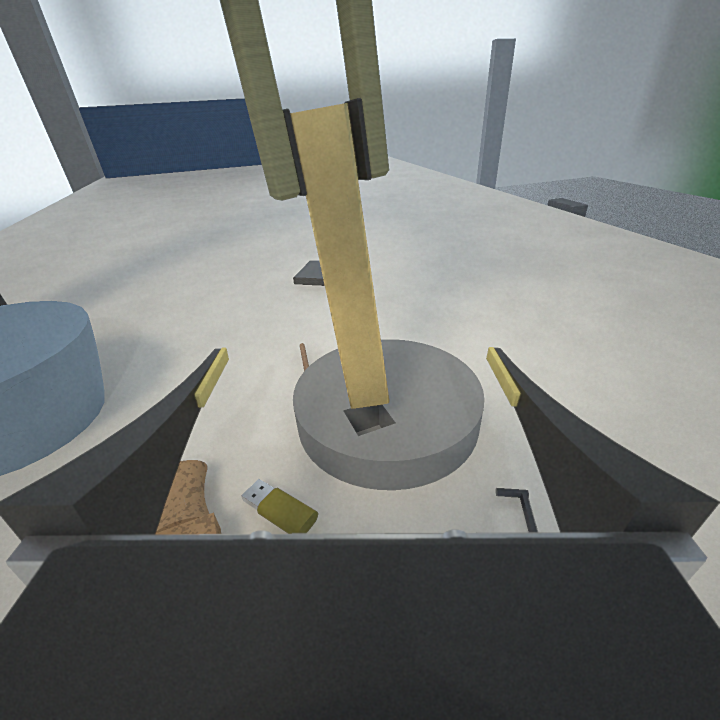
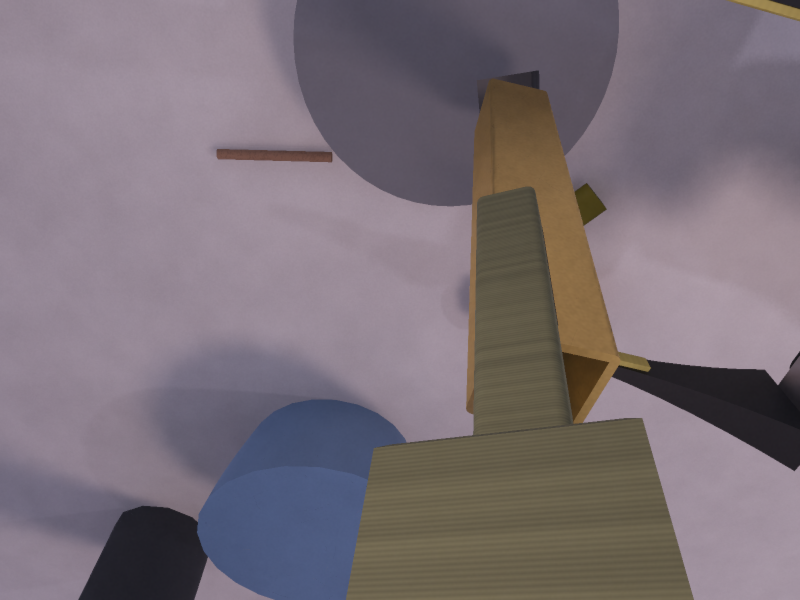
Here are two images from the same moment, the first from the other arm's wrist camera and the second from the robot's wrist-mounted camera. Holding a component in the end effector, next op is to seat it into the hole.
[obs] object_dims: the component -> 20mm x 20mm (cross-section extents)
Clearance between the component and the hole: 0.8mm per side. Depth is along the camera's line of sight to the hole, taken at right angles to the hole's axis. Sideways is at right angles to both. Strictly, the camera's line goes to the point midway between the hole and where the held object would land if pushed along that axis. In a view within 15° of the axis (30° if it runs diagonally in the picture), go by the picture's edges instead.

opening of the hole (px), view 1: [368, 416]
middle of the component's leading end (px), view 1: [369, 394]
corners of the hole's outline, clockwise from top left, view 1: [343, 410], [378, 399], [396, 423], [358, 436]
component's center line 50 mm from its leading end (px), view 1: [353, 306]
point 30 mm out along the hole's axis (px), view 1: [366, 371]
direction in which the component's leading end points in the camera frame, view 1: [0.15, 0.84, 0.52]
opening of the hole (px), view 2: [509, 106]
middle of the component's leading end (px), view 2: [509, 114]
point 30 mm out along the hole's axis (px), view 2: [520, 130]
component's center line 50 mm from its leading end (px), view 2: [516, 180]
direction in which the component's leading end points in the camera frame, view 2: [0.11, -0.62, 0.78]
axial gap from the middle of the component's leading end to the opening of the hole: 14.2 mm
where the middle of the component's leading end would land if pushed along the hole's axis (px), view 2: [505, 103]
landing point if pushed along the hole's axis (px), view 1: [370, 414]
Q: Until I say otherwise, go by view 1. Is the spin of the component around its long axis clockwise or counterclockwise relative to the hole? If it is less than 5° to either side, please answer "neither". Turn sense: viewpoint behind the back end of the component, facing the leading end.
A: clockwise
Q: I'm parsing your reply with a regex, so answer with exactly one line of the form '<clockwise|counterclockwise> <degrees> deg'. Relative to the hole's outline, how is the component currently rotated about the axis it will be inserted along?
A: clockwise 21 deg
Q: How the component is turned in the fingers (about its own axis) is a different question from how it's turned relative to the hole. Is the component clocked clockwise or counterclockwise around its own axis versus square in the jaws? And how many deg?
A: clockwise, 29°
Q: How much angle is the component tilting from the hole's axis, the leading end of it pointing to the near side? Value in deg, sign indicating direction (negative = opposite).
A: 3
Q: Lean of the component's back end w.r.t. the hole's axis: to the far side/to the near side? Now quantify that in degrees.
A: far side, 3°
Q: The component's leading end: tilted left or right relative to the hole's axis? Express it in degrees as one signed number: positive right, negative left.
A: 6
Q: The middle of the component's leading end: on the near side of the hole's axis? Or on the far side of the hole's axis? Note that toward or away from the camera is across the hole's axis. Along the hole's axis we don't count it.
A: far side
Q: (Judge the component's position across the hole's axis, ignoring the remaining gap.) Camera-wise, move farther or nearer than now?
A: Nearer
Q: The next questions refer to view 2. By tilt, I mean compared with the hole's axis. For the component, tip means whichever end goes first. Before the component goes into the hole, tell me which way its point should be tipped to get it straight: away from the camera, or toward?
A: Away
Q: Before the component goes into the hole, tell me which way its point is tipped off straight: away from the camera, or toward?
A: Toward
